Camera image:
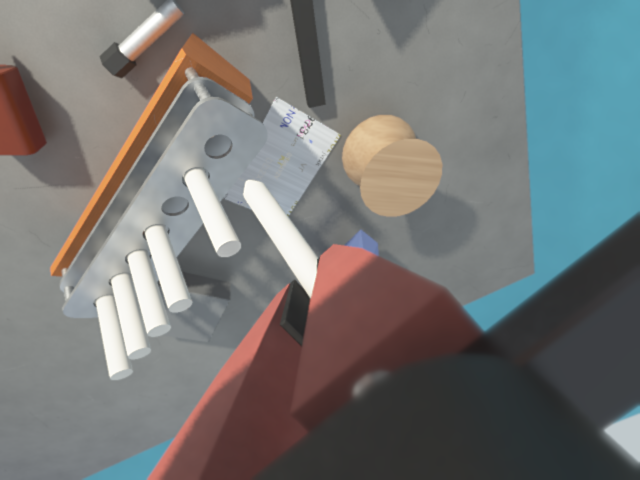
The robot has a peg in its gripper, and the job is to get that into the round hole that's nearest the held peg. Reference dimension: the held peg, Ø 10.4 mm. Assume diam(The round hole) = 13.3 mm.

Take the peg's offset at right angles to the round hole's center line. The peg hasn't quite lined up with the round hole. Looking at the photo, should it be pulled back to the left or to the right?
It should be pulled back to the left.
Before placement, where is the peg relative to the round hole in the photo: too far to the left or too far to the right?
It's too far to the right.
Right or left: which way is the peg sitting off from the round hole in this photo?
right
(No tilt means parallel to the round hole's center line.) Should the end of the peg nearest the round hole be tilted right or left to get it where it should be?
right
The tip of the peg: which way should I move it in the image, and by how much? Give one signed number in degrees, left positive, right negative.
-3°
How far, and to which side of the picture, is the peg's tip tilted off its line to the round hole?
3° to the left
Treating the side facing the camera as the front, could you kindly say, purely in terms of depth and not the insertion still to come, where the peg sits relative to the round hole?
Behind it
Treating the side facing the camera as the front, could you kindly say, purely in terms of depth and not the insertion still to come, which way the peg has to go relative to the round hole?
Toward the front
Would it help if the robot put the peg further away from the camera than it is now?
No
